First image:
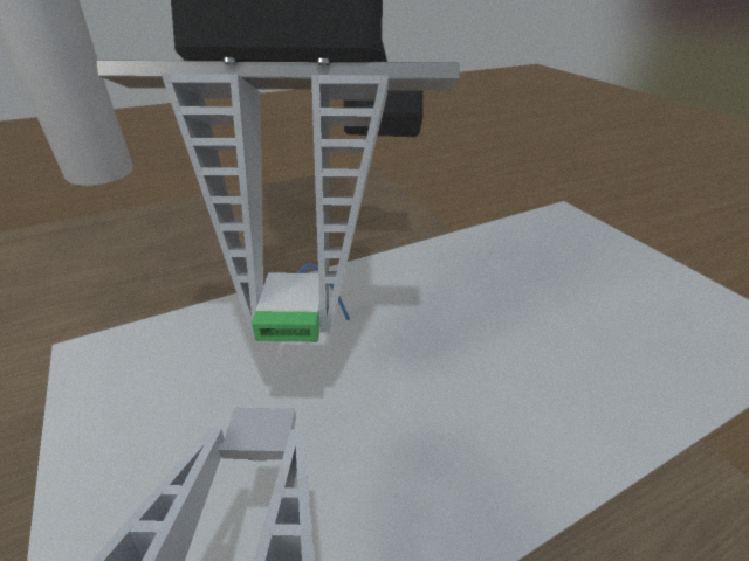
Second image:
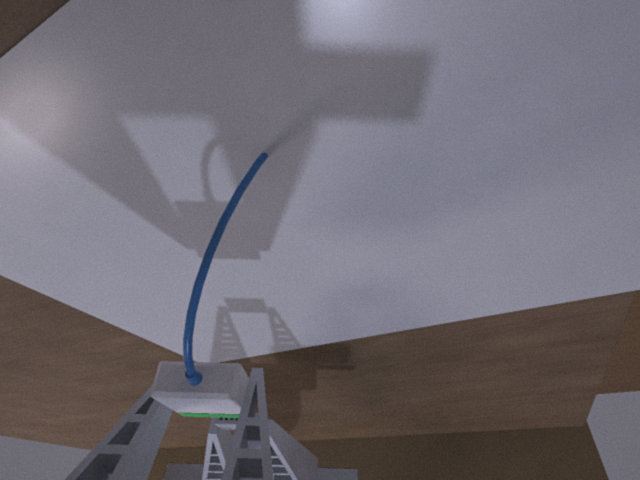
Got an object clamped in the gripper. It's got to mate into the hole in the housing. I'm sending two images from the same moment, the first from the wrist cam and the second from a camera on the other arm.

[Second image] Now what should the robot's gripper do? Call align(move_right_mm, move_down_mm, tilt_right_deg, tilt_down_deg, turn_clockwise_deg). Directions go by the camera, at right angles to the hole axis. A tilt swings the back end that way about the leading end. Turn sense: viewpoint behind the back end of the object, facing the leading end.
align(0.0, 0.0, 0, 0, 0)
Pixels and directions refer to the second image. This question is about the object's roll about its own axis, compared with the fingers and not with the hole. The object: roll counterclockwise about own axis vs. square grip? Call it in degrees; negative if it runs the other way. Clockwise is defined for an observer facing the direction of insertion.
0
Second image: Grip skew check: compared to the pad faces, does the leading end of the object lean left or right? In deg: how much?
Can't tell exactly from this view: probably between 42° left and 41° right. I'd look again from closer, or from another side.
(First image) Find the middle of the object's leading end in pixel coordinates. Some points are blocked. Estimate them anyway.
[265, 411]
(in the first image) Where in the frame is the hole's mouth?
[285, 333]
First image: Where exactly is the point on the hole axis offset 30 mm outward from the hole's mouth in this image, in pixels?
[270, 394]
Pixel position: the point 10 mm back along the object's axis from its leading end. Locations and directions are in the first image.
[259, 438]
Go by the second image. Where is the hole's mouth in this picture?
[219, 402]
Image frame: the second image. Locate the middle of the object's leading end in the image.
[237, 418]
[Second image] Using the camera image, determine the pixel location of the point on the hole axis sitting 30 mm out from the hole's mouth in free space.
[234, 416]
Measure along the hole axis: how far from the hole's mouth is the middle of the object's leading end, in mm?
36.9 mm
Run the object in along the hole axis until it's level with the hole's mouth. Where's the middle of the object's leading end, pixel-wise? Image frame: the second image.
[219, 402]
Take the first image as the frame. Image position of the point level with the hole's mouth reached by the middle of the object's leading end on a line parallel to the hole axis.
[285, 333]
